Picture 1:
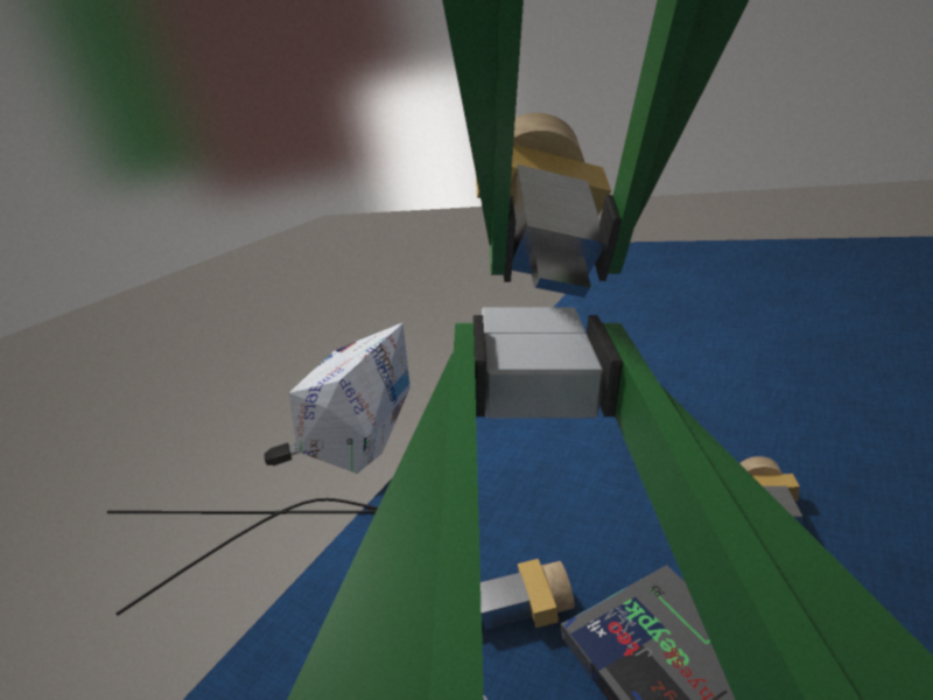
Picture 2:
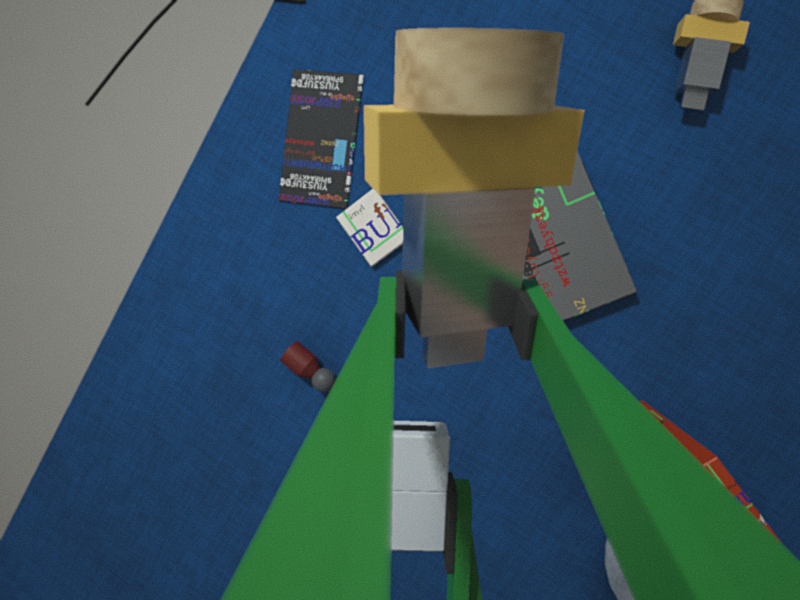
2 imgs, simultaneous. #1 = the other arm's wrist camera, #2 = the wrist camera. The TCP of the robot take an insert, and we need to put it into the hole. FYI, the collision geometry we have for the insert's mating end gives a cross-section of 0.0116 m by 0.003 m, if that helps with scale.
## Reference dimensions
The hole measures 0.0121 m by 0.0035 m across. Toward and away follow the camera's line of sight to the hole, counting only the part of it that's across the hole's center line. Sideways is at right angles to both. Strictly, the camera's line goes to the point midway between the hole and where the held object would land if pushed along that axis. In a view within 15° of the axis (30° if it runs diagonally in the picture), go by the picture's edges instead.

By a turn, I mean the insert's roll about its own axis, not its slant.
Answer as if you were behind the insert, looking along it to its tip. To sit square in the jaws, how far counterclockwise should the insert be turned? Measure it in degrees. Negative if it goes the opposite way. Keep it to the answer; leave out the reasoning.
-15

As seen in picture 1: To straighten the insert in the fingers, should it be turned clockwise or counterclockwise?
counterclockwise

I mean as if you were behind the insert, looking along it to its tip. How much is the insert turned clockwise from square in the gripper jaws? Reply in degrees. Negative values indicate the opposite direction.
-15

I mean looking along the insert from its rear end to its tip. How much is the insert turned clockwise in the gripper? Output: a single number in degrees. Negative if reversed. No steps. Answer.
-15
